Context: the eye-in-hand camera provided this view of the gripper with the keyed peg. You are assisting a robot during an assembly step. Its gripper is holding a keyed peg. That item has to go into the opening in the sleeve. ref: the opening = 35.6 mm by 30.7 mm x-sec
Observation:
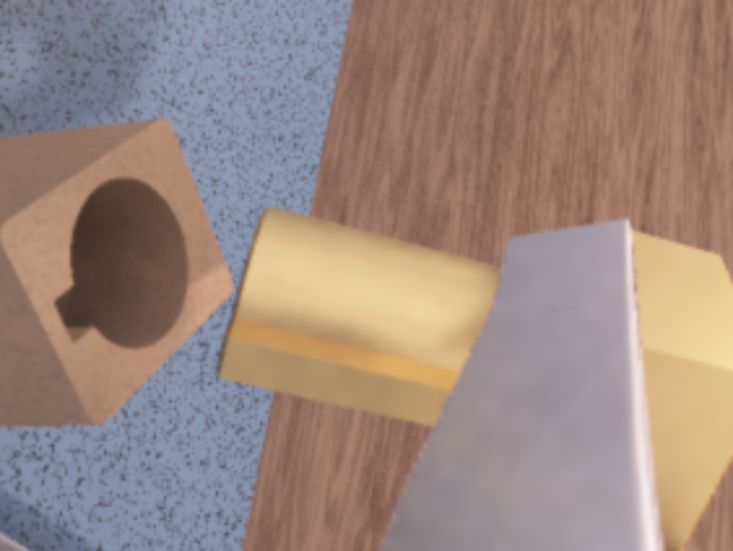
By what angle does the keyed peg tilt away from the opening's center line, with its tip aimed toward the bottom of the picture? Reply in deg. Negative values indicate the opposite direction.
-19
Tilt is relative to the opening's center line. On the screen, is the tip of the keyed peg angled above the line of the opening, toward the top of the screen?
Yes
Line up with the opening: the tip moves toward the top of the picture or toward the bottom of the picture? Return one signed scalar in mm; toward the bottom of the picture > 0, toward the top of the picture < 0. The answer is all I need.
-6
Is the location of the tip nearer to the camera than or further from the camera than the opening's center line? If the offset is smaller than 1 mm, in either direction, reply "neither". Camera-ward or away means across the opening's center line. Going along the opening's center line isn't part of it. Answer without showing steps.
Nearer
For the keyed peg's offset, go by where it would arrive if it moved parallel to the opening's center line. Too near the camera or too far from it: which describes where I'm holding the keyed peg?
Too near the camera.
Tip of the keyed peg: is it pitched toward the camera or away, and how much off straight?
Toward, 30°
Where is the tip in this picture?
(242, 290)
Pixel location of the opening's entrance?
(134, 263)
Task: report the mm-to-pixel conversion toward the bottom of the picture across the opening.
5.6
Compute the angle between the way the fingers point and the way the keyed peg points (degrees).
97 degrees
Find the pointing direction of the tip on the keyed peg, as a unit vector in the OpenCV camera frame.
[-0.94, -0.25, -0.24]
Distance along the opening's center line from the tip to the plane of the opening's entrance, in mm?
23 mm
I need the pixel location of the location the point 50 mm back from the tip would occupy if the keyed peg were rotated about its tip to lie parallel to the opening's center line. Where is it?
(517, 274)
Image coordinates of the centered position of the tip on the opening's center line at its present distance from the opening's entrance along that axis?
(245, 255)
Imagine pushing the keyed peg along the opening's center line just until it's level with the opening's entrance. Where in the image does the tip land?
(129, 297)
